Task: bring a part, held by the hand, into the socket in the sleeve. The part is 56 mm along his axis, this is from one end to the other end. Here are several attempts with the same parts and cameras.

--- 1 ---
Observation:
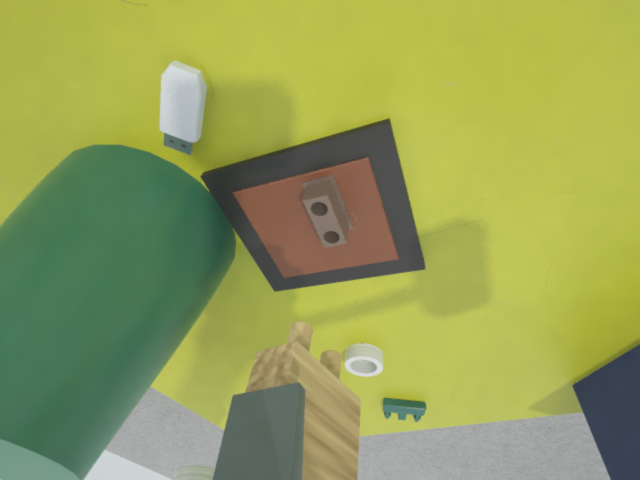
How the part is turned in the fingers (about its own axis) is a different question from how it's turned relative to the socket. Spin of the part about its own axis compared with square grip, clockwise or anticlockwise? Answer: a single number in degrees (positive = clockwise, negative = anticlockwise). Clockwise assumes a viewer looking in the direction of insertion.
-14
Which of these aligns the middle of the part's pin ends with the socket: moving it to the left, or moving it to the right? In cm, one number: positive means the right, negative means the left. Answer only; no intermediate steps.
-0.49
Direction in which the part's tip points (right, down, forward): [0.13, -0.66, 0.74]

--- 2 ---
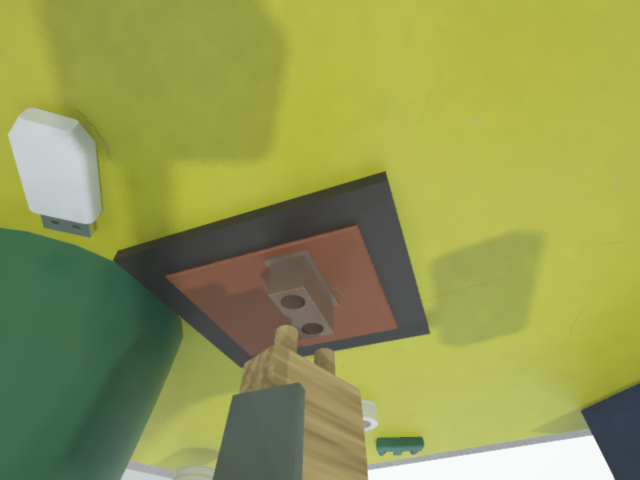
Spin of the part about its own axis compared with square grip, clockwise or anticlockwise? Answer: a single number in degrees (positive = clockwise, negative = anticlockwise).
-24
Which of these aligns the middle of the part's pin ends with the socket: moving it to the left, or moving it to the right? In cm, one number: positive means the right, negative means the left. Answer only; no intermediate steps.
-0.13
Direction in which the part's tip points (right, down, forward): [0.00, -0.63, 0.78]

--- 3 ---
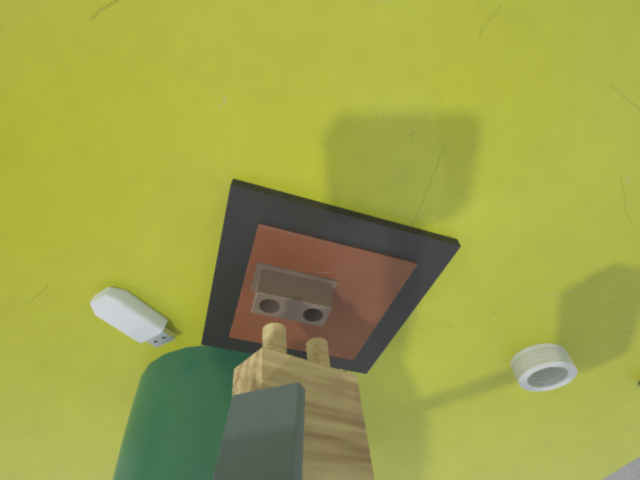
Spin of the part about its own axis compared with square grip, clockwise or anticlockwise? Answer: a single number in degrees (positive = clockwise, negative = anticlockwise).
-30
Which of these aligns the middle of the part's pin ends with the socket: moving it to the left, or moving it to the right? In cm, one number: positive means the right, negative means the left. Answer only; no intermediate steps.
-0.25
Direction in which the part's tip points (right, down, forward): [-0.10, -0.71, 0.70]
